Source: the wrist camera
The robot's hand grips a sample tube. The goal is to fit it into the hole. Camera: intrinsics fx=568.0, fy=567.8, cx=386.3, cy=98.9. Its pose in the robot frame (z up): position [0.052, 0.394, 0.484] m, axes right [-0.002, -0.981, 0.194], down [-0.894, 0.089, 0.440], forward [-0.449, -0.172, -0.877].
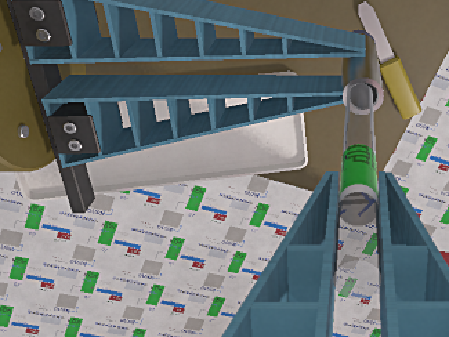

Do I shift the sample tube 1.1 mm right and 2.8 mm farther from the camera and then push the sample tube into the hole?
No. Tilt the sample tube's tail end 5° farther from the camera, pivoting on its tip. Then make that move, and guide it straight in.
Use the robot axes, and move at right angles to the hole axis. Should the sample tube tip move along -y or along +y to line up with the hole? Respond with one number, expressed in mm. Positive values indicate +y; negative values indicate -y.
-1.3
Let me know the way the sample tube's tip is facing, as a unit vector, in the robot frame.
[-0.09, -0.15, -0.98]
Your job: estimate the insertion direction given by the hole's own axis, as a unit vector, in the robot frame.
[0.01, -0.12, -0.99]
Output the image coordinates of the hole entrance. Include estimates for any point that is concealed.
[363, 96]
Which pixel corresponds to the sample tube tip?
[359, 93]
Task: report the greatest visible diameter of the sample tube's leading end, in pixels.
23
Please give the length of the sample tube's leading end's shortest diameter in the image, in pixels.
22
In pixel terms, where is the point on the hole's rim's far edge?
[364, 108]
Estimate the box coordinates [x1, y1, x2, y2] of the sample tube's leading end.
[348, 82, 371, 104]
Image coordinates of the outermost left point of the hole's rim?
[349, 97]
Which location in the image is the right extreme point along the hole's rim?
[377, 95]
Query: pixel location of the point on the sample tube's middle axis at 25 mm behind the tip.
[359, 122]
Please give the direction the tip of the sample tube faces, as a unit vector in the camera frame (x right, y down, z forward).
[-0.04, -0.37, 0.93]
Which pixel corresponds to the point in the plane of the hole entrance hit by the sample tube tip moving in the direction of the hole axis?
[359, 89]
